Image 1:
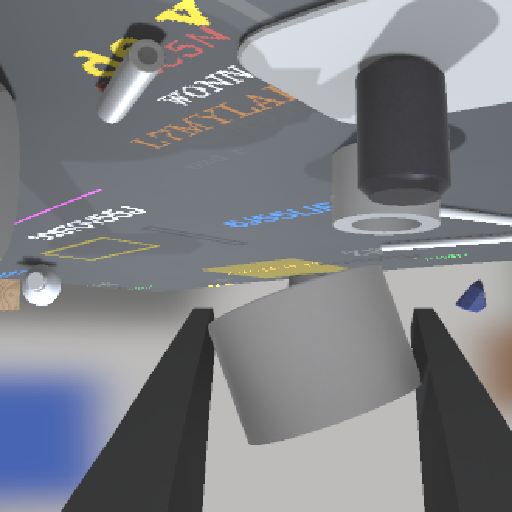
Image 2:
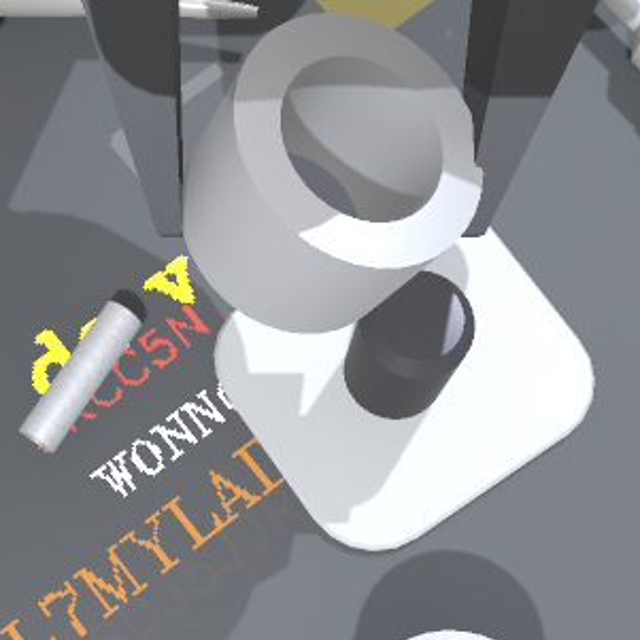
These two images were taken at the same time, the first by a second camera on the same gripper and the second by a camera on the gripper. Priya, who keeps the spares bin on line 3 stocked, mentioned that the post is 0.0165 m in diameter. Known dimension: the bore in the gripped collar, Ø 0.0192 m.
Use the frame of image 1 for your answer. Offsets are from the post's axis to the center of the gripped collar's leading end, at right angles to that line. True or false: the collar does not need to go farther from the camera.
False
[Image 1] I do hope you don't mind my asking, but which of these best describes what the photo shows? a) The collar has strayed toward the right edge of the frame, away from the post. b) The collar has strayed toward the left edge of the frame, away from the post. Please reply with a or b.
b
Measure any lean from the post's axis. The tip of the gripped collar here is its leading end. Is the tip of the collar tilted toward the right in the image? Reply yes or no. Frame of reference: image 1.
no
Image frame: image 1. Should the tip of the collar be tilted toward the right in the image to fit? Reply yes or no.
yes
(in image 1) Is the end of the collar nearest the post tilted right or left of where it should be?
left
